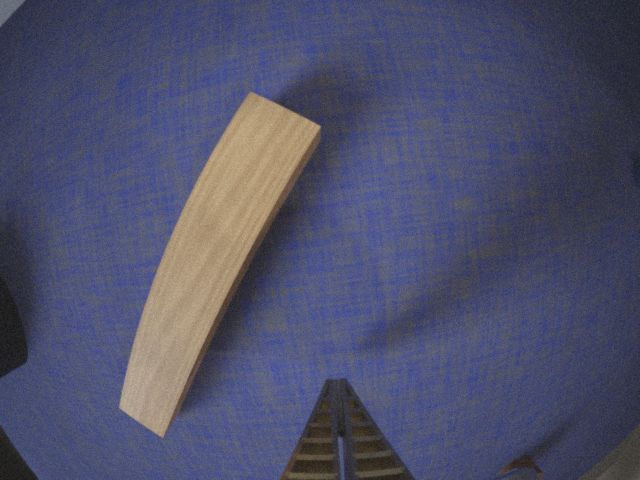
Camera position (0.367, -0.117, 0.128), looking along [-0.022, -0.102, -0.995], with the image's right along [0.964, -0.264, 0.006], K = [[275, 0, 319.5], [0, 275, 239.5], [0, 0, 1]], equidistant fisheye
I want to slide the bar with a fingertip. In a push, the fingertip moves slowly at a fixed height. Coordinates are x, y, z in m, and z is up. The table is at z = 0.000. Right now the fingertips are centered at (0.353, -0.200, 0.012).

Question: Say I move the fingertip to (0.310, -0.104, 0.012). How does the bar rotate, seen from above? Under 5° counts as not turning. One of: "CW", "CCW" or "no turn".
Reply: CCW

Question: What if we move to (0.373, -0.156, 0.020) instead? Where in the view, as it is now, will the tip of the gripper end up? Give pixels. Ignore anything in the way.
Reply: (358, 300)
